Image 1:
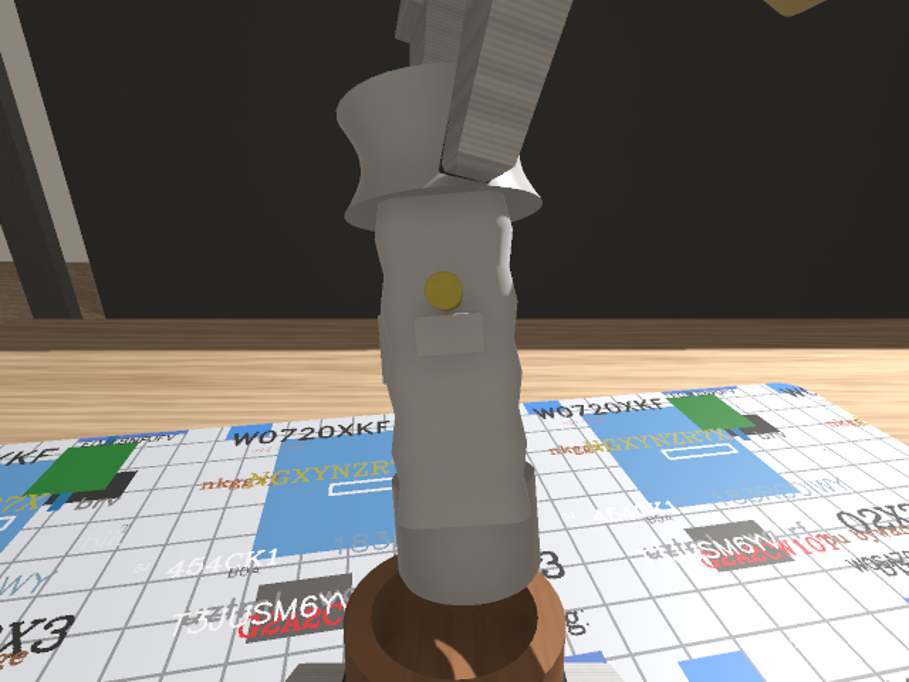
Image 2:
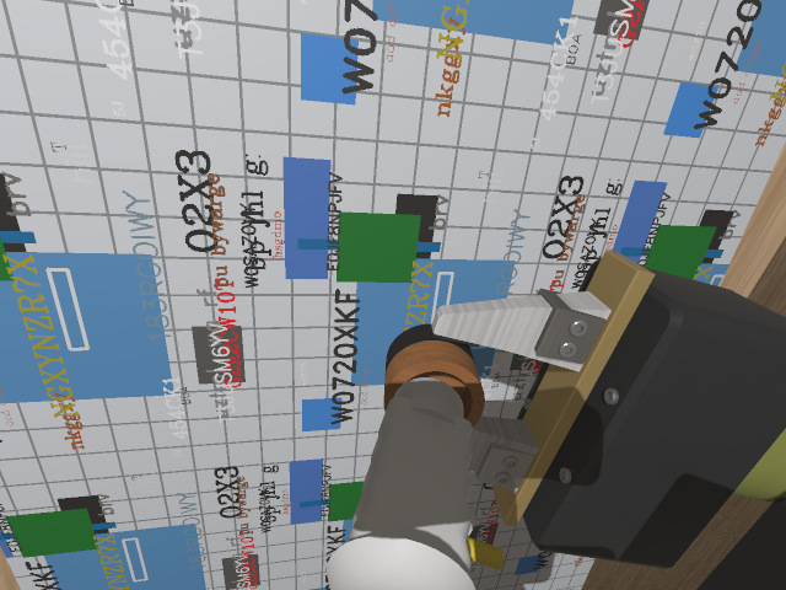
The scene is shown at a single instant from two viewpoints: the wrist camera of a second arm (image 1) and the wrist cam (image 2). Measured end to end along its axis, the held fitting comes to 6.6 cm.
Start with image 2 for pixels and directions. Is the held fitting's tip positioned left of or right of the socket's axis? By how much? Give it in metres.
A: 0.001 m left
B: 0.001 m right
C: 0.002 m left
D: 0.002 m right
C
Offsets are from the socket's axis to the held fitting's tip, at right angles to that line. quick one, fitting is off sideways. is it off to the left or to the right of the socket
to the left
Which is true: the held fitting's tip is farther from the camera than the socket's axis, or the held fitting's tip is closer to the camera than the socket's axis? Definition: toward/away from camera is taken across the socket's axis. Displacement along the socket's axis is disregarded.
closer
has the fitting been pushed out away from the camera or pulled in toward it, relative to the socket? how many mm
pulled in toward the camera, 3 mm
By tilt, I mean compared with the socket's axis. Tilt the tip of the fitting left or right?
Left
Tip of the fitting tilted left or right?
Right
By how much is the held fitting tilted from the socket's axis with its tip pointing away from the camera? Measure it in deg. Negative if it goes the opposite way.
-1
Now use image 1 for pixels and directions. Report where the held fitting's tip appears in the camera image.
(469, 565)
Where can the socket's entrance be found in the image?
(454, 607)
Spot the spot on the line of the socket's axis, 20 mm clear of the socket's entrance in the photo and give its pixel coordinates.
(454, 479)
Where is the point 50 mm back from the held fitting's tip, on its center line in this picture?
(445, 229)
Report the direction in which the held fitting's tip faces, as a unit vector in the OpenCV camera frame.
[0.07, 1.00, 0.03]
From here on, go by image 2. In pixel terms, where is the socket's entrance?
(434, 403)
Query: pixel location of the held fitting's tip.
(428, 405)
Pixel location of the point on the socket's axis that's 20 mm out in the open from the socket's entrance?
(439, 451)
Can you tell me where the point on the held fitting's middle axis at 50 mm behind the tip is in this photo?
(401, 575)
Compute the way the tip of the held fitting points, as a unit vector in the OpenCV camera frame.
[0.18, -0.42, 0.89]
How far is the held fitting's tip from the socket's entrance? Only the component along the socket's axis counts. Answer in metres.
0.005 m
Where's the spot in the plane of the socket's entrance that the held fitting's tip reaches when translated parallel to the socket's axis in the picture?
(427, 395)
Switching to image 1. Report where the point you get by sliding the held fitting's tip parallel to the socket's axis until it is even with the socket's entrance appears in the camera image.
(469, 592)
